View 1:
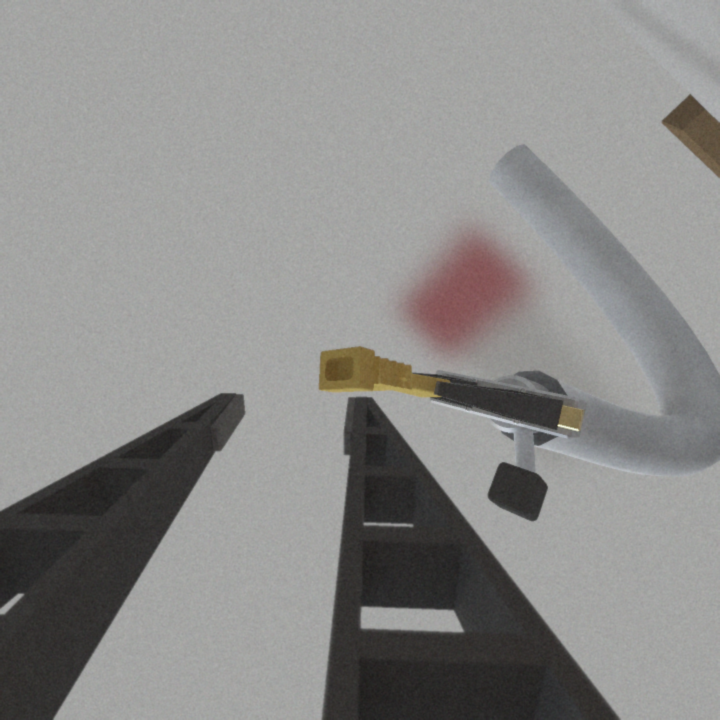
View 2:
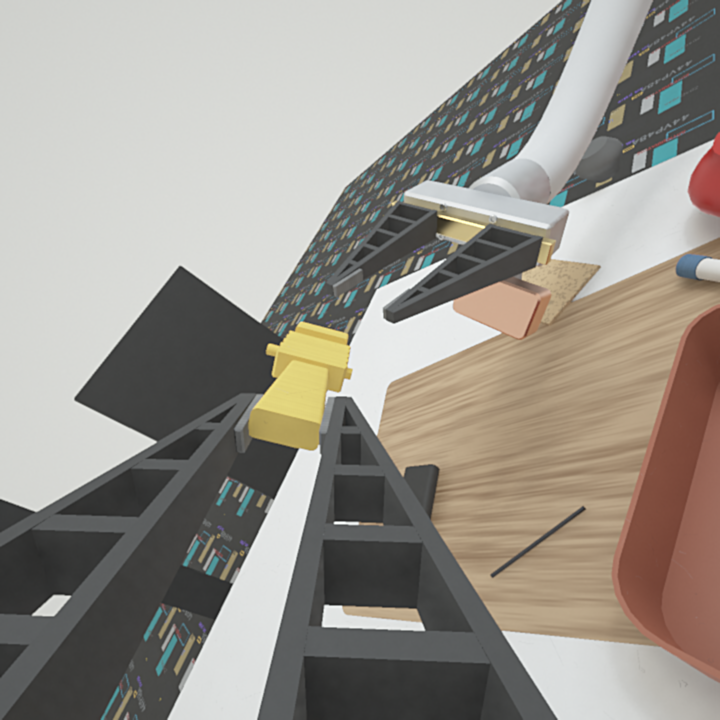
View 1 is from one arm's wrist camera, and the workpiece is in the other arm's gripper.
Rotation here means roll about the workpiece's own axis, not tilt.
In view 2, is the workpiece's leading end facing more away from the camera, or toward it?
Away
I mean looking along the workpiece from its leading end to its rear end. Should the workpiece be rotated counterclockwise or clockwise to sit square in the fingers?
Clockwise
